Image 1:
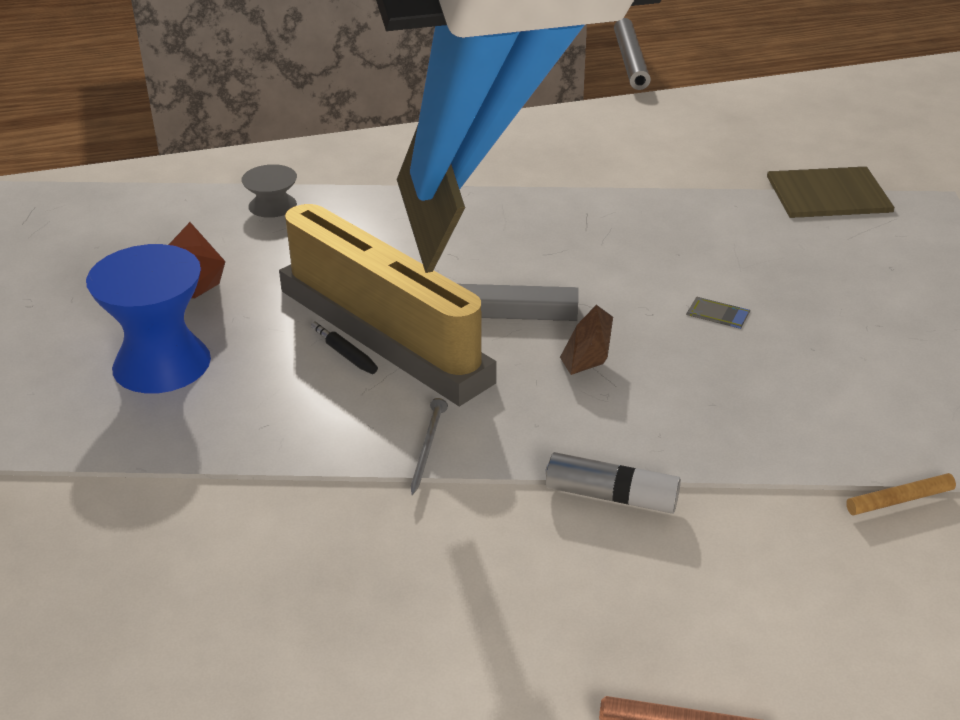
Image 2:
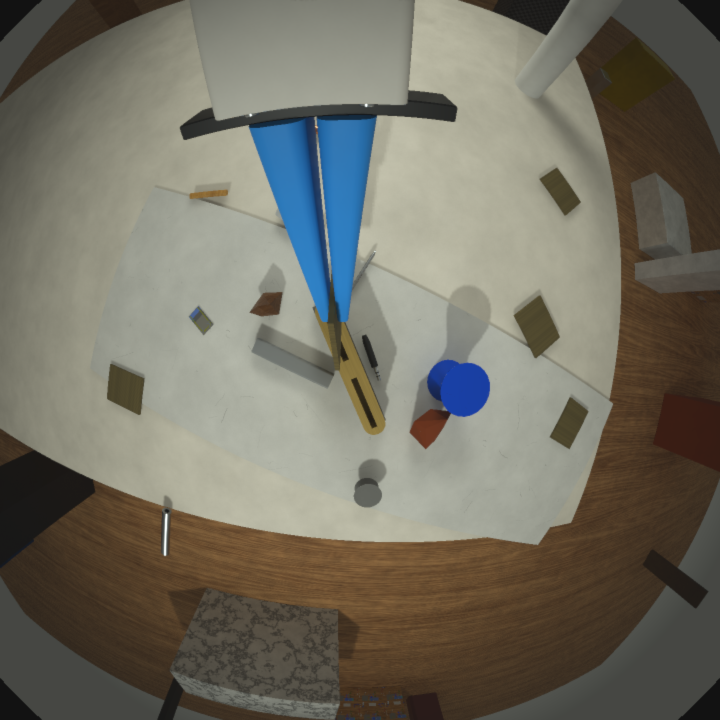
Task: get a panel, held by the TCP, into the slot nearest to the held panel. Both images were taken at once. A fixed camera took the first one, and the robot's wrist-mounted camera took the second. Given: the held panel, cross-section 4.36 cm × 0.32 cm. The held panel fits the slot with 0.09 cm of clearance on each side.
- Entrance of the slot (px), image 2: x=335, y=334
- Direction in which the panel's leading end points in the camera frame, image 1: [-0.25, 0.37, 0.90]
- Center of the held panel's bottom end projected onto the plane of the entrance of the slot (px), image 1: x=416, y=278
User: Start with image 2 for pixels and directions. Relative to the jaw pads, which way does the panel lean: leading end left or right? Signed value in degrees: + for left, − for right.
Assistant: 0
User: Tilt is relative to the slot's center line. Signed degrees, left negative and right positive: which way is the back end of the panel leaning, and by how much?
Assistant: -3°
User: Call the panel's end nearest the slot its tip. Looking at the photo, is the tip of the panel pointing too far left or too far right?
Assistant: It's pointing too far right.
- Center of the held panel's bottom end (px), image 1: x=414, y=225
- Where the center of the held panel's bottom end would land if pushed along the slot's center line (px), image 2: x=338, y=341
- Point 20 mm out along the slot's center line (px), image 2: x=334, y=334
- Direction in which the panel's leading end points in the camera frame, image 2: [0.00, 0.46, 0.89]
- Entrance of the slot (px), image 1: x=427, y=283
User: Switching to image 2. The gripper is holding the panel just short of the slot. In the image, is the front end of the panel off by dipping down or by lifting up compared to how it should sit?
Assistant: down
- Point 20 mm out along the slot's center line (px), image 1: x=426, y=243
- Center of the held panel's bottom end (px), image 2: x=338, y=342
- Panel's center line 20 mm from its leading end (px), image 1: x=424, y=202
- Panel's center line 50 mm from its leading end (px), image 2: x=333, y=297
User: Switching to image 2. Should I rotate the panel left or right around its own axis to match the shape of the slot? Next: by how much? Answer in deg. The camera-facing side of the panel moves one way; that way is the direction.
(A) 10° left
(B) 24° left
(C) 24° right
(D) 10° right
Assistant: C
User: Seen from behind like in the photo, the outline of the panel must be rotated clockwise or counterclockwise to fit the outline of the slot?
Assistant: counterclockwise
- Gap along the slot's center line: 26 mm
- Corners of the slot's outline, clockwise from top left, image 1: x=387, y=265, x=396, y=260, x=469, y=303, x=461, y=308
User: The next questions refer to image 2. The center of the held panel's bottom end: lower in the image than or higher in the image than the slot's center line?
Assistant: Lower
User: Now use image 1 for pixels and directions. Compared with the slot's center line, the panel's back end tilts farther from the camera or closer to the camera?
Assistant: Closer
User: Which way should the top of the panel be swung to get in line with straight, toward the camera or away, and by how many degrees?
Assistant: Away from the camera, 31°
